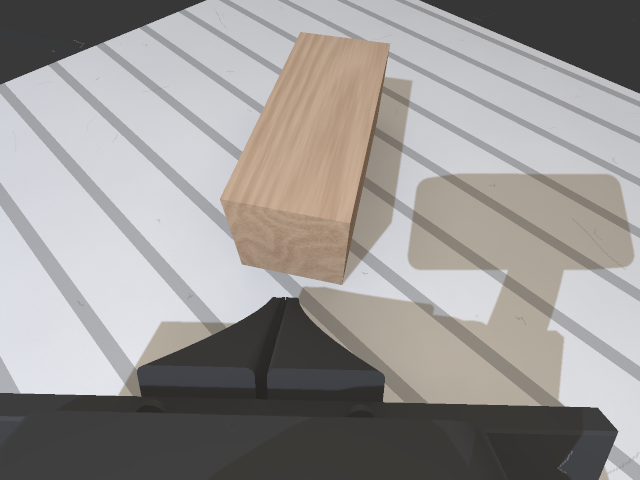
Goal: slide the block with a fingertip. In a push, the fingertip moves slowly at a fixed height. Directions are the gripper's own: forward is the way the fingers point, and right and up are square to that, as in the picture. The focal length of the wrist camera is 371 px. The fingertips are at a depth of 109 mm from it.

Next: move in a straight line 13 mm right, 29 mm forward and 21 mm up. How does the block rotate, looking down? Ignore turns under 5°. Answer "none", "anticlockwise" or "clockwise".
anticlockwise

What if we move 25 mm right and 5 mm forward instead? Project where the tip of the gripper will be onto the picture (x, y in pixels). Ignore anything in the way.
(369, 310)

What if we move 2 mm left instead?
(280, 319)
